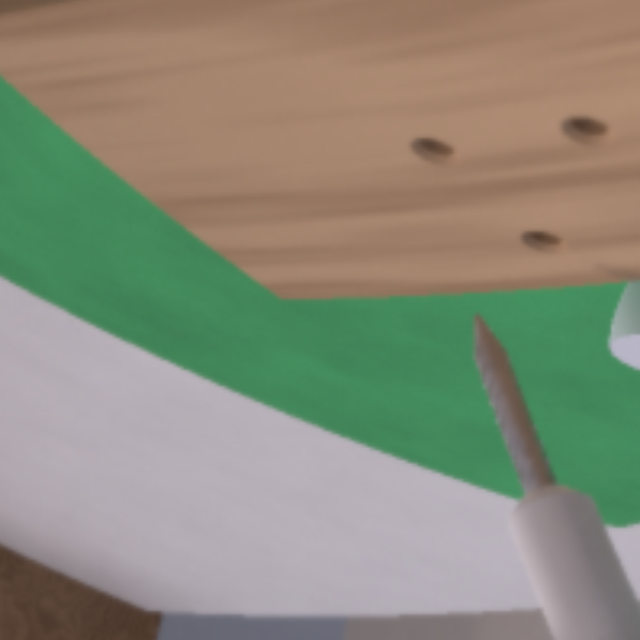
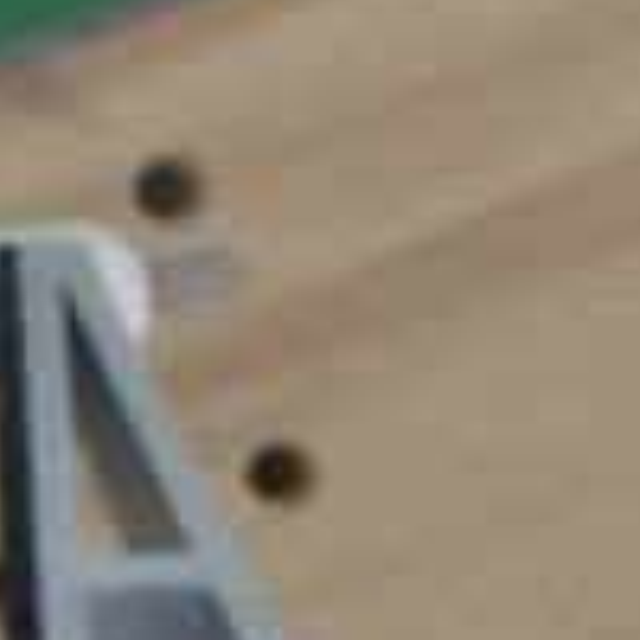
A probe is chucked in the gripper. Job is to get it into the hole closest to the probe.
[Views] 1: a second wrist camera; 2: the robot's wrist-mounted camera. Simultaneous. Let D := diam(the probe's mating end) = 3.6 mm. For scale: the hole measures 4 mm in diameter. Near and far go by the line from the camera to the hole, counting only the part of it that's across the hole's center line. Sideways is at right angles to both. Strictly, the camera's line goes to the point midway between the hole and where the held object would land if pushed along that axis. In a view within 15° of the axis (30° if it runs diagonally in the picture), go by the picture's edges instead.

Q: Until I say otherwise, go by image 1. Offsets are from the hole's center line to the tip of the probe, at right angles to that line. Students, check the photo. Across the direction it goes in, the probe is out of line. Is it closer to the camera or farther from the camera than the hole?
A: Closer
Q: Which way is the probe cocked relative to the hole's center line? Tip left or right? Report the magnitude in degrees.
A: left, 27°
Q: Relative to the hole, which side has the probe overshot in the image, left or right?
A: Left
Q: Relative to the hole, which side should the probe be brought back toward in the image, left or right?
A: Right
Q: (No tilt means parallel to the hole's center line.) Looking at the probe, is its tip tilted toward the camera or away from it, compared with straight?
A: away
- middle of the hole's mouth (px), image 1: [544, 242]
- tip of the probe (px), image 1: [476, 315]
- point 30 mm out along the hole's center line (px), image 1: [496, 476]
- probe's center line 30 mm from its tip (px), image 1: [567, 551]
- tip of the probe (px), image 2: [252, 270]
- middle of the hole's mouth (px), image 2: [163, 190]
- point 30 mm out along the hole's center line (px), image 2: [213, 209]
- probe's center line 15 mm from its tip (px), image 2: [150, 288]
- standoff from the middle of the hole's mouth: 12.5 mm
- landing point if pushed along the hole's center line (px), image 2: [229, 259]
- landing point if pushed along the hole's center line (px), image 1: [499, 220]
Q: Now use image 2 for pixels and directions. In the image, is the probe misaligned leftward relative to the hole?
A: No
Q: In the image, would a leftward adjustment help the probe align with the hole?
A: Yes
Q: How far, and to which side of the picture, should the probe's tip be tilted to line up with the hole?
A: 30° to the left
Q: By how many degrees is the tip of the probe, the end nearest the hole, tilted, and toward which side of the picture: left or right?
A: 30° to the right
